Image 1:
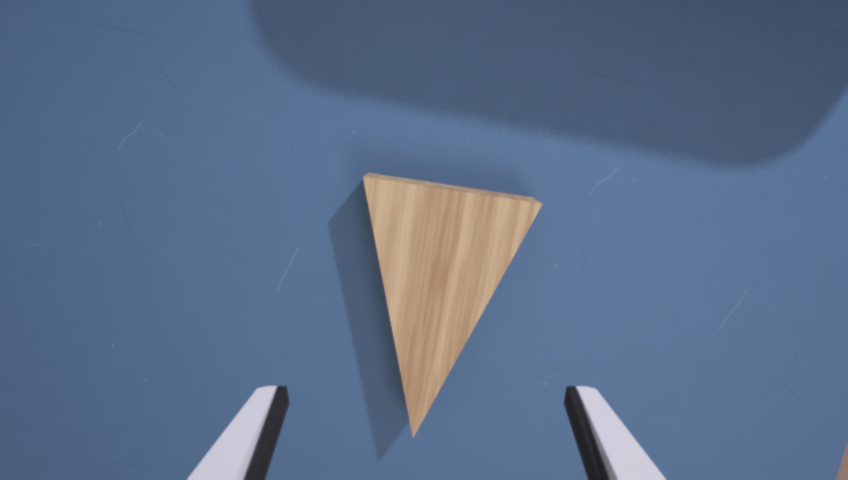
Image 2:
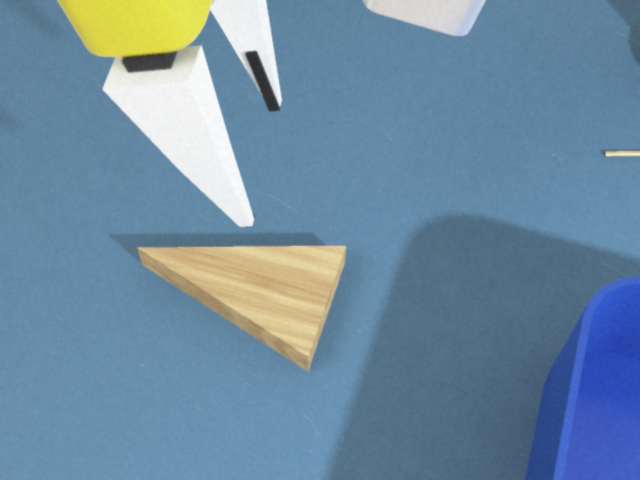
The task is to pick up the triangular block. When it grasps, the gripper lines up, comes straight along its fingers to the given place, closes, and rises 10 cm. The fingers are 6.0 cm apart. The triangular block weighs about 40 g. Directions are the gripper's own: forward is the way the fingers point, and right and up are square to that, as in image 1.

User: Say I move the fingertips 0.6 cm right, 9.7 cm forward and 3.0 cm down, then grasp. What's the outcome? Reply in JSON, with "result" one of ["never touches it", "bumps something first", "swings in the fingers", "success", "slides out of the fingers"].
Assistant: {"result": "success"}
